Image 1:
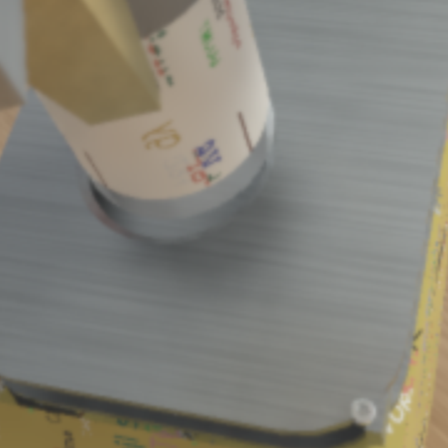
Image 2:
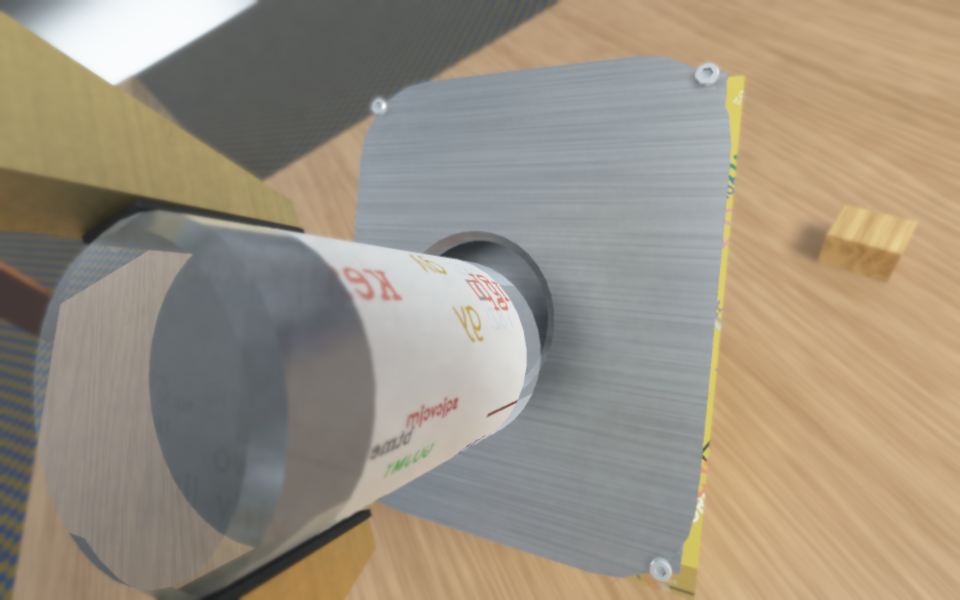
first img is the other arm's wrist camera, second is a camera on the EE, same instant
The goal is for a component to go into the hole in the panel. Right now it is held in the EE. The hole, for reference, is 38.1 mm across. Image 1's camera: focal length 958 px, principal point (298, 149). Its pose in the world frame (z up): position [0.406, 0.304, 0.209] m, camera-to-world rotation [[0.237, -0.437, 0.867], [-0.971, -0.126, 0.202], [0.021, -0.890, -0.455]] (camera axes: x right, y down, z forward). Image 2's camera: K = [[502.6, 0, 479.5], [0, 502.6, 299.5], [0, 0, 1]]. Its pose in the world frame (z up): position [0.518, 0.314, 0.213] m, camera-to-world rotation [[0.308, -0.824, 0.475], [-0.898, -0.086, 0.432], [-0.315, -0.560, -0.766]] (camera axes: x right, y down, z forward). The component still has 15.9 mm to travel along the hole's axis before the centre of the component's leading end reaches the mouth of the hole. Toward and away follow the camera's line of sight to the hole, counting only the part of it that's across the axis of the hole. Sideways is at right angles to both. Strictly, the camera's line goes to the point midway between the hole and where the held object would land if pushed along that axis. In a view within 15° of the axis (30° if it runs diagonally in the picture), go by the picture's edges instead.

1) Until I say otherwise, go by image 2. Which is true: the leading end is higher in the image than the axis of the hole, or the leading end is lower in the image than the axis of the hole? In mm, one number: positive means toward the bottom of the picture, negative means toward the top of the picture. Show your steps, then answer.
Leading end at (460, 348), hole at (470, 318)
Gap along the axis ≈ 15.9 mm
Pushed straight in, it lands at (492, 343)
Its miss has a component of 27.6 px toward the bottom of the picture
Scale that way ≈ 4.21 px/mm
Offset = 27.6 / 4.21 = 6.6 mm
Answer: +6.6

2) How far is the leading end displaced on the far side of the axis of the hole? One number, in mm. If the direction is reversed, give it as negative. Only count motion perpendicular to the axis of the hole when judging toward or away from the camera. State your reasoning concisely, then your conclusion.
Image 2: leading end at (460, 348), hole at (470, 318)
Image 1: leading end at (180, 136), hole at (175, 150)
Let g be the gap along the axis, d the offset away from image 2's camera, and s the offset downward in image 2
s ≈ 6.6 mm
In image 2 it looks 2.3 mm out along the axis: 0.45 g + 0.89 d - 0.05 s = 2.3
In image 1 it looks 1.9 mm across the axis (right is positive): -0.91 d - 0.41 s = 1.9
Solving: g = 15.9 mm, d = -5.1 mm
Answer: -5.1
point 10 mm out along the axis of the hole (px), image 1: (163, 125)
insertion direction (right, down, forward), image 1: [0.11, 0.50, 0.86]
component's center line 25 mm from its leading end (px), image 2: (388, 361)
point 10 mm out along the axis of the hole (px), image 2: (449, 319)
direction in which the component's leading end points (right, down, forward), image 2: [0.43, 0.01, 0.90]
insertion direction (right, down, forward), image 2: [0.43, 0.01, 0.90]
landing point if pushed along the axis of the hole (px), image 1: (197, 176)
